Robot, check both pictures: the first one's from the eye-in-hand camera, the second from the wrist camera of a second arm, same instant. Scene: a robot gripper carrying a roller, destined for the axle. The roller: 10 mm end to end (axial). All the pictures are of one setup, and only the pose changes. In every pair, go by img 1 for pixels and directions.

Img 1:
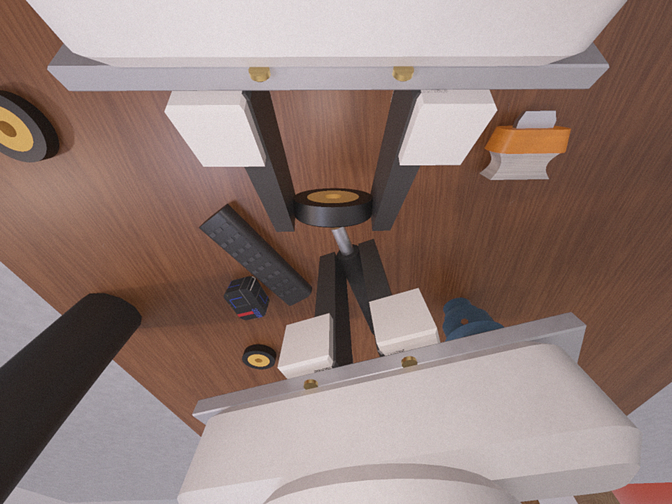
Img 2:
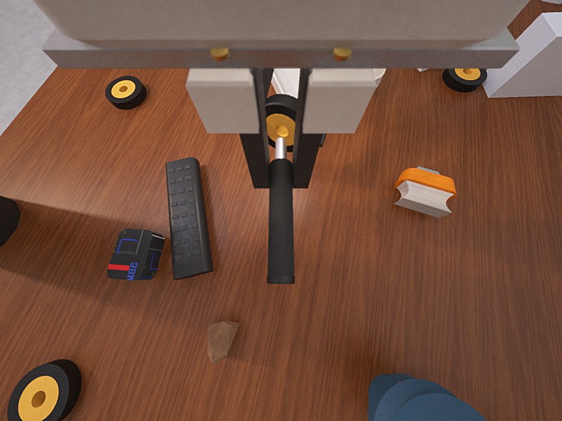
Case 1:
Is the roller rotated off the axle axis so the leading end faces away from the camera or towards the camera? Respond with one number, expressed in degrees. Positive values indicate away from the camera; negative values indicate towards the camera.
-3

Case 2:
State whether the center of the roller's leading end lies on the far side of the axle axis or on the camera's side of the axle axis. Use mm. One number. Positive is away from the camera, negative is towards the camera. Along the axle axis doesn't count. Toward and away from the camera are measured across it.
-1.4
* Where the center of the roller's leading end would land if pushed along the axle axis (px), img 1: [338, 226]
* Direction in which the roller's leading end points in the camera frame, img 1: [0.01, 0.89, 0.45]

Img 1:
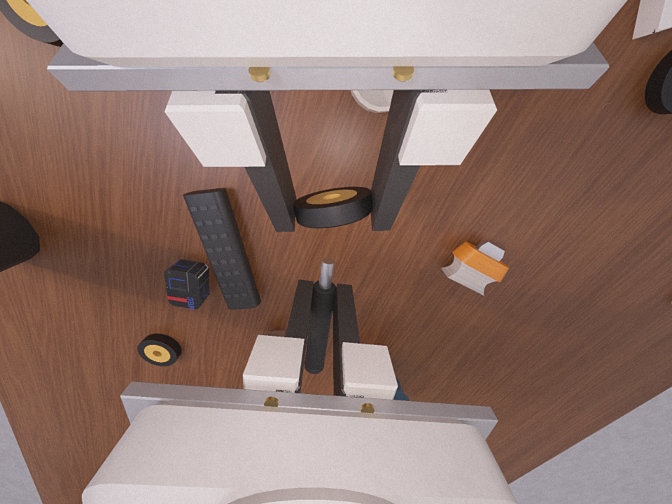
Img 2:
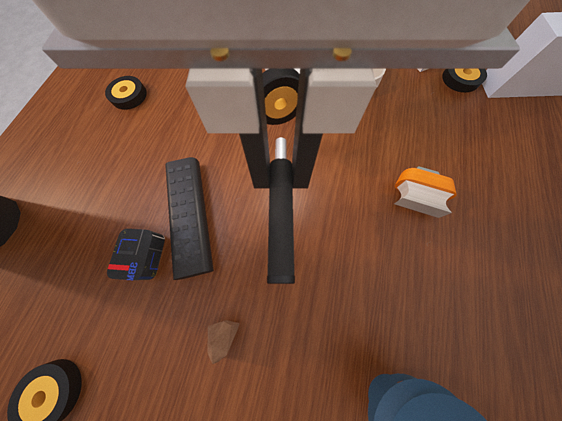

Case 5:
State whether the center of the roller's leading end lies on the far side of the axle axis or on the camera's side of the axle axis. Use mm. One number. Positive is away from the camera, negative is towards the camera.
-3.5
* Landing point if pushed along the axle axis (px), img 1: [327, 263]
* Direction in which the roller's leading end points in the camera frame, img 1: [0.16, 0.89, 0.43]

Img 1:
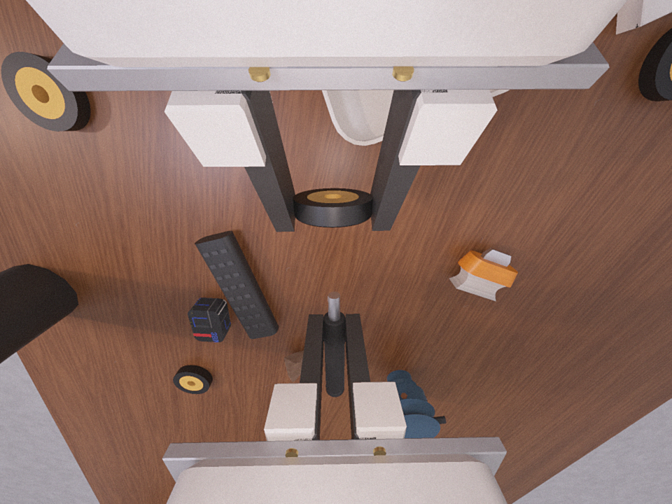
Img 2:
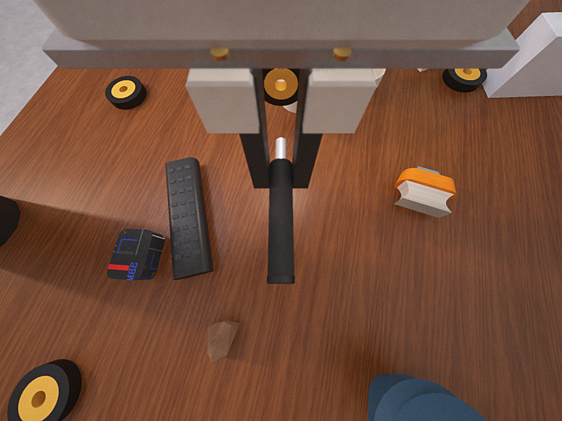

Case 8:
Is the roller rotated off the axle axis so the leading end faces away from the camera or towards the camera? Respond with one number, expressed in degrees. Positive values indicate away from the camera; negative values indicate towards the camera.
0

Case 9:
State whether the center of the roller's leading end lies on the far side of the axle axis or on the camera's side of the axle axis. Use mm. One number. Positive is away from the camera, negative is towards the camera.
0.0
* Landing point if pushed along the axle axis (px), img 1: [334, 295]
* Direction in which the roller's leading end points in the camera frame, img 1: [0.01, 0.89, 0.45]

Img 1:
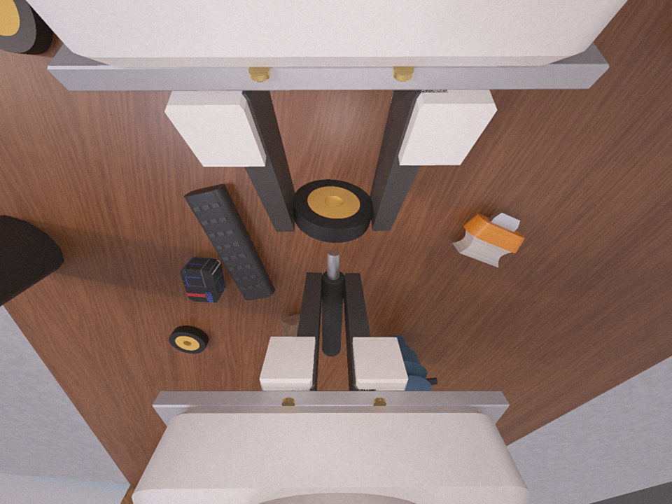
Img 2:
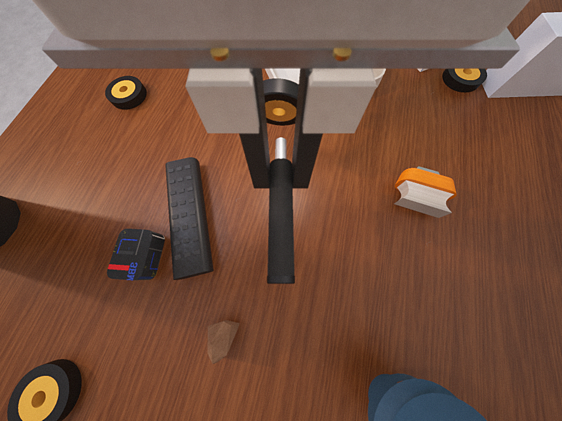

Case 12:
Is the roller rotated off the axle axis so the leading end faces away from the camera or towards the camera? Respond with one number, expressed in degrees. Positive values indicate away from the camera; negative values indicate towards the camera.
15

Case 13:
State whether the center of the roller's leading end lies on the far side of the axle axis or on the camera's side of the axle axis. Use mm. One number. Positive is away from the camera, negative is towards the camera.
-2.1
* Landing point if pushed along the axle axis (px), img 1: [331, 254]
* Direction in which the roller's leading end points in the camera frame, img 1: [-0.10, 0.67, 0.74]

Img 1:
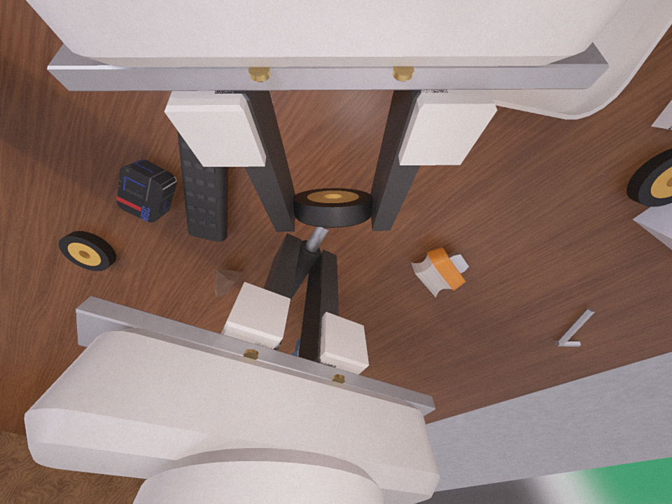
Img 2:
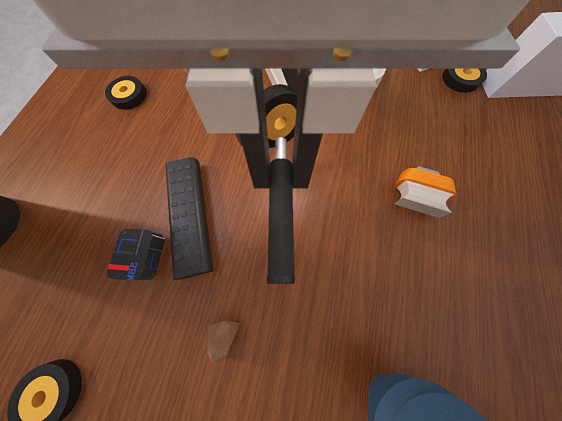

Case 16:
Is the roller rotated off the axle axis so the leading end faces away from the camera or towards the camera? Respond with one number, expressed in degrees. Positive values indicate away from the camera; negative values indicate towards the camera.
-3

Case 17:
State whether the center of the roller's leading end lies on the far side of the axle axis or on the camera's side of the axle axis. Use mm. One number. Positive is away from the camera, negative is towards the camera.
-5.4
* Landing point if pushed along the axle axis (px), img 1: [323, 229]
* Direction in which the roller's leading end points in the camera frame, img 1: [0.01, 0.89, 0.45]
